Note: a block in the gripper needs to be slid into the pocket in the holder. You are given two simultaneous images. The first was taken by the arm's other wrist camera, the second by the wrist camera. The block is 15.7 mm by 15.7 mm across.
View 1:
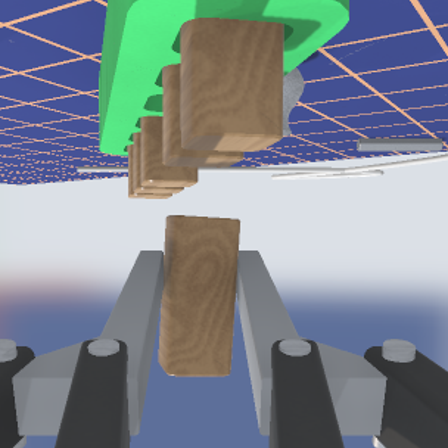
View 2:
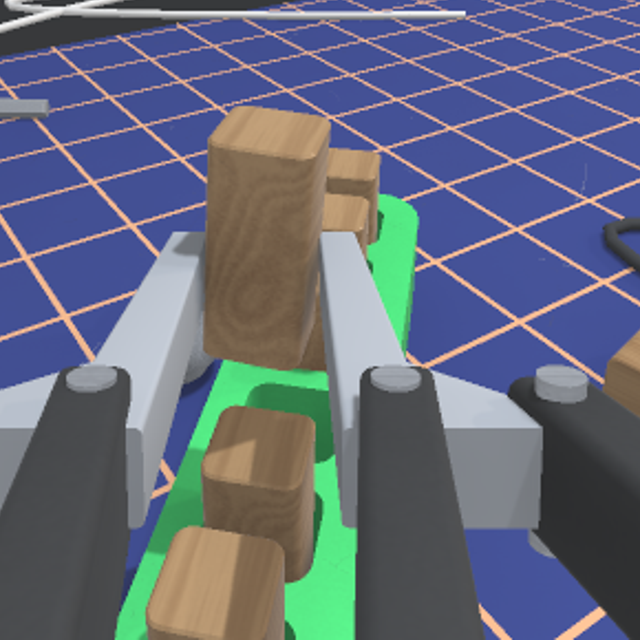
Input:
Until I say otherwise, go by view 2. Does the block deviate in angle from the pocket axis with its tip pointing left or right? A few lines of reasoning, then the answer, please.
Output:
Tip at (259, 335)
30 mm back along its center line: (269, 170)
If it were straight, that would be at (256, 172)
The difference has a component of 12.1 px right
At about 6.75 px/mm, that's 12.1 / 6.75 = 1.8 mm
Its rear end leans asin(1.8 / 30) = 3° that way, so its tip points left
Final answer: Left

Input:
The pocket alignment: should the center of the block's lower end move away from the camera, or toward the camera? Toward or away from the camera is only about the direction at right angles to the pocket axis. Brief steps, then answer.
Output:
View 2: tip at (259, 335), pocket at (290, 421)
View 1: tip at (202, 217), pocket at (182, 104)
Let g be the gap along the axis, d the offset away from view 2's camera, and s the offset to the right in view 2
s ≈ -5.2 mm
In view 2 it looks 13.1 mm out along the axis: 0.72 g + 0.69 d + 0.01 s = 13.1
In view 1 it looks 25.8 mm out along the axis: 0.97 g + 0.23 d + 0.01 s = 25.8
Solving: g = 29.4 mm, d = -11.6 mm
Final answer: Away

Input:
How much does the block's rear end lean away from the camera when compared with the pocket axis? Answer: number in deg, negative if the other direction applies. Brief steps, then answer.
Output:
If it were straight, the block would be seen about 52° from end-on
It's seen about 53° from end-on
Its rear end leans 53 - 52 = 1° away from the camera, so its tip points toward the camera
Final answer: +1

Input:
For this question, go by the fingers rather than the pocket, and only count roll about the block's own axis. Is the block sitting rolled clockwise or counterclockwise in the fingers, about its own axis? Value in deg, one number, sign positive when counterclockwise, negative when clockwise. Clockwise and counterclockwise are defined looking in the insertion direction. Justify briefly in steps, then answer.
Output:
Across its tip, its midline runs from (216, 327) to (304, 344)
Square in the fingers, that would run from (214, 333) to (305, 338)
So it's rolled about 13° clockwise
Final answer: -13

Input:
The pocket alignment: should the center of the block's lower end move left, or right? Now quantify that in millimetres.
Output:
5.2 mm right

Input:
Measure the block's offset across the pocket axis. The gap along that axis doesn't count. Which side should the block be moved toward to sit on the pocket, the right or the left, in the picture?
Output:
right

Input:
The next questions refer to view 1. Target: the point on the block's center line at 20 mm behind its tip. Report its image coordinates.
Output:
(197, 300)

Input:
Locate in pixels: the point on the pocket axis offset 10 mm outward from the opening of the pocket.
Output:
(182, 143)

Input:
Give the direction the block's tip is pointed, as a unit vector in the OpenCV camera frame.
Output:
[0.06, -1.00, -0.08]

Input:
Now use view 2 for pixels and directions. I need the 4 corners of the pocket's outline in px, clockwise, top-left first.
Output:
(253, 380), (347, 393), (332, 467), (228, 451)

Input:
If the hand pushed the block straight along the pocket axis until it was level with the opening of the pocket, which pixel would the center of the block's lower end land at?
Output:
(262, 470)

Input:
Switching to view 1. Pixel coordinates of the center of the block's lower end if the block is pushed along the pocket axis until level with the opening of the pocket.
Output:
(202, 92)

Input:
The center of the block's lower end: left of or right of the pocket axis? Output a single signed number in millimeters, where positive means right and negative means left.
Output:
+4.8

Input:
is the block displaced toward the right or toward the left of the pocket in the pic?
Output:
toward the right

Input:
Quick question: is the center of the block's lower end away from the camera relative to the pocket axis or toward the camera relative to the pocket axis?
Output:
Toward
